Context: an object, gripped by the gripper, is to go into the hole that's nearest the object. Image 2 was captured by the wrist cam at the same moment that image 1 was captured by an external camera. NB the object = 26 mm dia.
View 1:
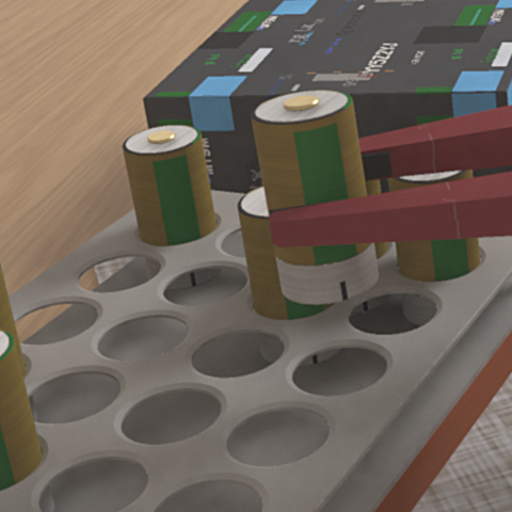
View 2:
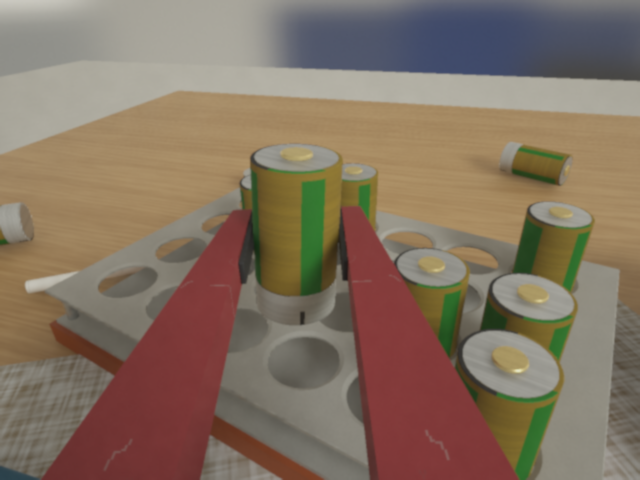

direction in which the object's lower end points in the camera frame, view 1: [0.11, 0.93, 0.35]
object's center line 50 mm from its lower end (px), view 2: (296, 156)
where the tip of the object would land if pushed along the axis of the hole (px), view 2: (299, 359)
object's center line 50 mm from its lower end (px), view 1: (301, 105)
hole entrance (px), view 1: (339, 366)
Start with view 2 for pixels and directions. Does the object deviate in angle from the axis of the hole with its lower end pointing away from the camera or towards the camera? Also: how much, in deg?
towards, 1°
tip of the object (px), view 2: (295, 301)
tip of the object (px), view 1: (330, 283)
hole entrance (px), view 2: (303, 358)
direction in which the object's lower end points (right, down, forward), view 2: [-0.03, 0.88, 0.48]
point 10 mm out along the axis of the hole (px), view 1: (334, 335)
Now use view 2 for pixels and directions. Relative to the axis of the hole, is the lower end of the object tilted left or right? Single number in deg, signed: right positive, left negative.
-3
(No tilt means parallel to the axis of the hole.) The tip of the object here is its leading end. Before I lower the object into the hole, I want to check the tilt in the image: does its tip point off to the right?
No
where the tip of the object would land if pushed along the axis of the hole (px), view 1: (342, 369)
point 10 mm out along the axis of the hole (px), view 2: (302, 337)
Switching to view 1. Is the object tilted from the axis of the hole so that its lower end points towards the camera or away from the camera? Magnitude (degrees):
towards, 3°
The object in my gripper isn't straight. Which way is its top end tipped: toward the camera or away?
Away from the camera.
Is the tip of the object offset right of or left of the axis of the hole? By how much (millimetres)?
right, 0.8 mm
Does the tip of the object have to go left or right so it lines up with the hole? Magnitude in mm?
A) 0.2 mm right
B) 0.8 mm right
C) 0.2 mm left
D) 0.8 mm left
D
